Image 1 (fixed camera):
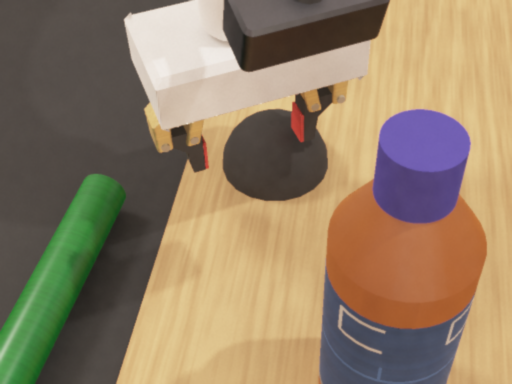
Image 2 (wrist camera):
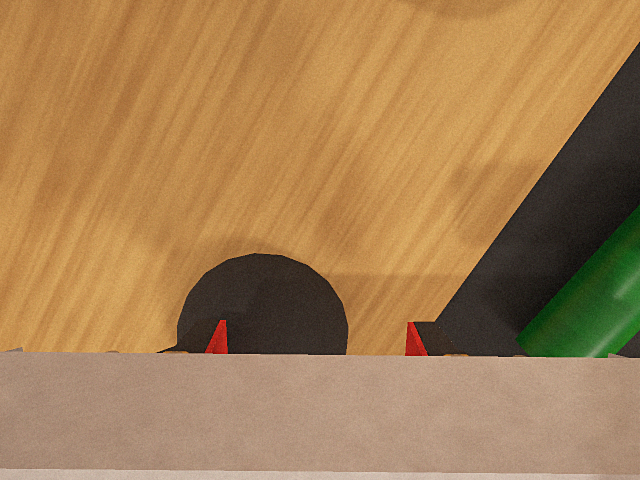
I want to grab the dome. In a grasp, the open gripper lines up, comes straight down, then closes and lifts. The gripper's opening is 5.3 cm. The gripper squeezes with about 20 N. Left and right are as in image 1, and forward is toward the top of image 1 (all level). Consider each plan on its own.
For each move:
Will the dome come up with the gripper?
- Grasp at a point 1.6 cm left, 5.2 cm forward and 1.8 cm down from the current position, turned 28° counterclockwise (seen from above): No.
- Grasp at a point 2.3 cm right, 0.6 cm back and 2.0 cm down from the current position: No.
